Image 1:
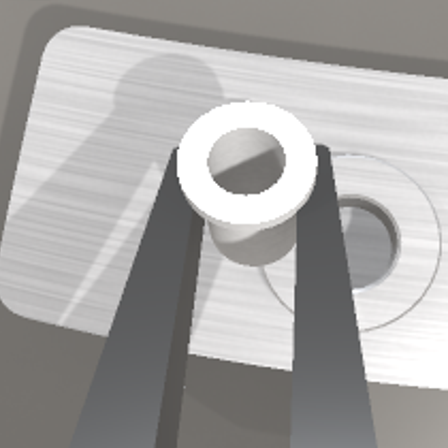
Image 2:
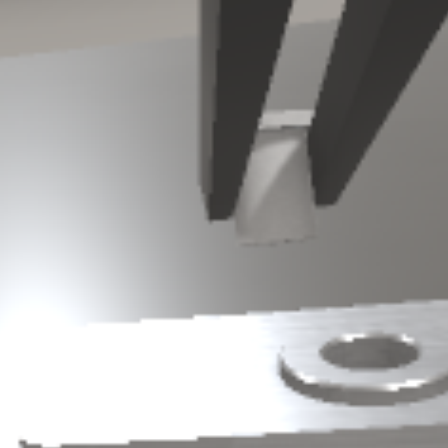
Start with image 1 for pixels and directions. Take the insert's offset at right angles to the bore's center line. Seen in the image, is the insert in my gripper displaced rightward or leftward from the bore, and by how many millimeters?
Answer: Leftward, 11.6 mm

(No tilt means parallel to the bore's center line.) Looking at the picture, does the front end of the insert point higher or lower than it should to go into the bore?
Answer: lower

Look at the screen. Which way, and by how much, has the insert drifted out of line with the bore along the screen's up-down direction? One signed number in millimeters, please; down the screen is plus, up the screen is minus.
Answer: -1.5 mm

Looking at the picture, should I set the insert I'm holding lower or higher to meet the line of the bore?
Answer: lower

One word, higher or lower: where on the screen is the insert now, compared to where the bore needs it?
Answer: higher
